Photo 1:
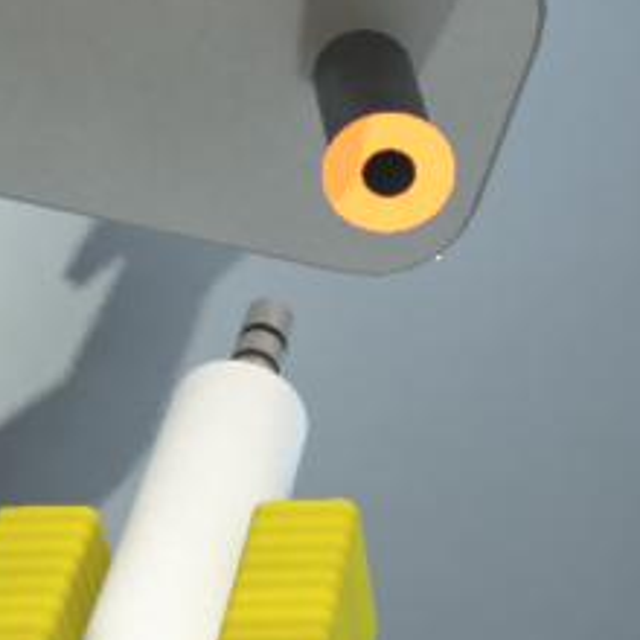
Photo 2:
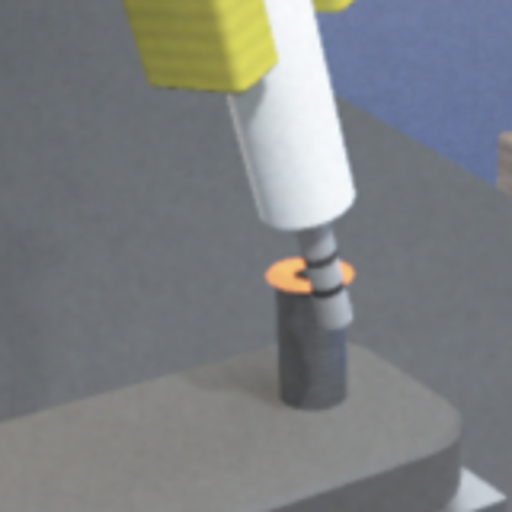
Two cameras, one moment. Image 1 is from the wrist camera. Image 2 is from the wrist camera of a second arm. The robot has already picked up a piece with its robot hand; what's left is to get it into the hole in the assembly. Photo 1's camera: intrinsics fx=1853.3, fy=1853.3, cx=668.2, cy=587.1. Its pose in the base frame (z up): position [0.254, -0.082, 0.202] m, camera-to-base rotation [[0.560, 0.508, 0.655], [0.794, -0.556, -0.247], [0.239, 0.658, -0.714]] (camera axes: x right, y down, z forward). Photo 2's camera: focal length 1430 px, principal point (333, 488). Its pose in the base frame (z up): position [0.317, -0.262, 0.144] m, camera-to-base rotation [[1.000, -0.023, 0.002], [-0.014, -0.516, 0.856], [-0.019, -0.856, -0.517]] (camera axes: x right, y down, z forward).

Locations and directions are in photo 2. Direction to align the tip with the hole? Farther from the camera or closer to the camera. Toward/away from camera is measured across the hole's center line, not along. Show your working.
Photo 2: tip at (336, 323), hole at (310, 274)
Photo 1: tip at (271, 314), hole at (388, 173)
Let g be the gap along the axis, d the offset away from photo 2's camera, and s the offset to the right in photo 2
s ≈ 2.7 mm
In photo 2 it looks -5.0 mm out along the axis: 0.92 g + 0.38 d = -5.0
In photo 1 it looks -11.1 mm across the axis (right is positive): 0.88 d + 0.47 s = -11.1
Solving: g = 0.4 mm, d = -14.1 mm
So: Farther

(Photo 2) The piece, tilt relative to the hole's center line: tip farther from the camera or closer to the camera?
Farther

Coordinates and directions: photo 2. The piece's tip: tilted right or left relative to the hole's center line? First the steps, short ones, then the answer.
Tip at (336, 323)
20 mm back along its center line: (292, 147)
If it were straight, that would be at (332, 130)
The difference has a component of 40.7 px left
At about 10.62 px/mm, that's 40.7 / 10.62 = 3.8 mm
Its tail end leans asin(3.8 / 20) = 11° that way, so its tip points right
So: Right

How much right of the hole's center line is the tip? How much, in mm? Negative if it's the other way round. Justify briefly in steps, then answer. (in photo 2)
Tip at (336, 323), hole at (310, 274)
Gap along the axis ≈ 0.4 mm
Pushed straight in, it lands at (336, 327)
Its miss has a component of 25.2 px right
Scale that way ≈ 9.39 px/mm
Offset = 25.2 / 9.39 = 2.7 mm
So: +2.7

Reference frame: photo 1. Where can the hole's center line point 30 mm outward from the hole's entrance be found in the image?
(453, 420)

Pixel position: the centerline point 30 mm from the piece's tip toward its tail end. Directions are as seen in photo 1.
(194, 560)

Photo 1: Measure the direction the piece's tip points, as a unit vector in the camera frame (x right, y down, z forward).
[-0.01, -0.62, 0.78]

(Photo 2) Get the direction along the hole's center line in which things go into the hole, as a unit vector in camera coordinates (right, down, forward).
[0.02, 0.86, 0.52]

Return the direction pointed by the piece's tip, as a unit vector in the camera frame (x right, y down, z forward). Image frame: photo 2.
[0.21, 0.75, 0.63]

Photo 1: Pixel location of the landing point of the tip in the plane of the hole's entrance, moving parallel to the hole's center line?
(271, 311)

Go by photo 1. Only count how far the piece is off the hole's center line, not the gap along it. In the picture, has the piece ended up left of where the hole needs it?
Yes

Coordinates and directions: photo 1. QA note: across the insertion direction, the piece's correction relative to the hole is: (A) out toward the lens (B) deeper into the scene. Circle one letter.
A

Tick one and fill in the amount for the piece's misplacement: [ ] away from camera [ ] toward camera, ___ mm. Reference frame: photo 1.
Away from camera, 9.8 mm

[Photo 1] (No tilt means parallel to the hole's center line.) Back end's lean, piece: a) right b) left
b

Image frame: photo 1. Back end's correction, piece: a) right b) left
a
